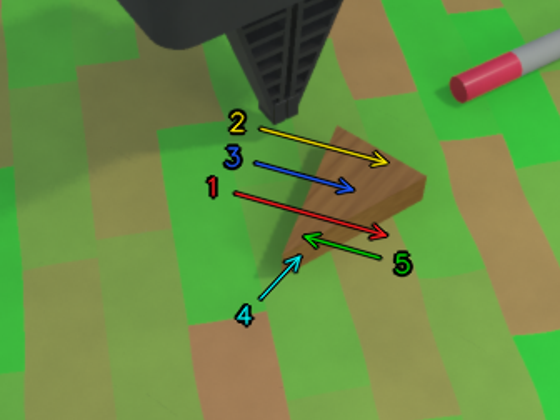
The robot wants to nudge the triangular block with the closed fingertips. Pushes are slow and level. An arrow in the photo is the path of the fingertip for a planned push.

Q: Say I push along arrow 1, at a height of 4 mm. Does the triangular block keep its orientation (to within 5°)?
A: No.
